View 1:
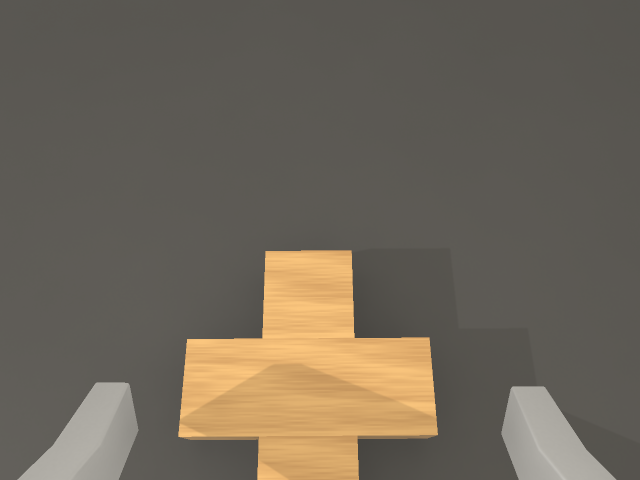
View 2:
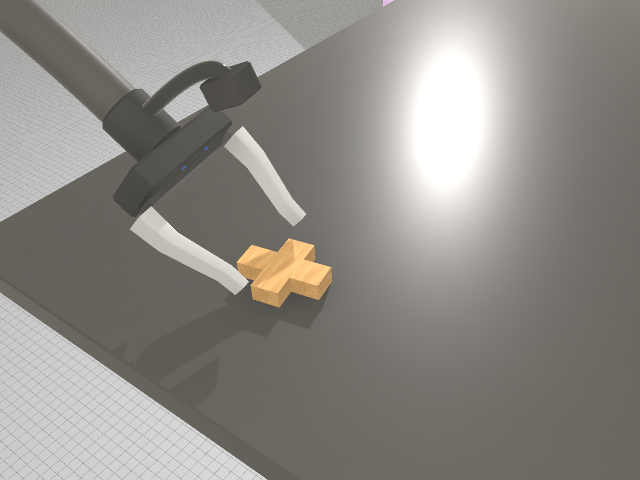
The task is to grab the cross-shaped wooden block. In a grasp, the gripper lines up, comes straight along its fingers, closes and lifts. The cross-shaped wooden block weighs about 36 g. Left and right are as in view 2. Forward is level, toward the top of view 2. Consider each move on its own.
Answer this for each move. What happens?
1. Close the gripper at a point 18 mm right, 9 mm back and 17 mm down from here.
It's held firmly, and lifts cleanly.
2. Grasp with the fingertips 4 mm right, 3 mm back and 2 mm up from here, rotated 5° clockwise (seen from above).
The fingers miss it, and close on air.
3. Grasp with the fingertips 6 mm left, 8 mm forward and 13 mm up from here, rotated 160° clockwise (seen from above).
The fingers miss it, and close on air.
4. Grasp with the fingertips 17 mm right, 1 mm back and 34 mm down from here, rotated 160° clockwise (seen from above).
A finger hits the table on the way in.
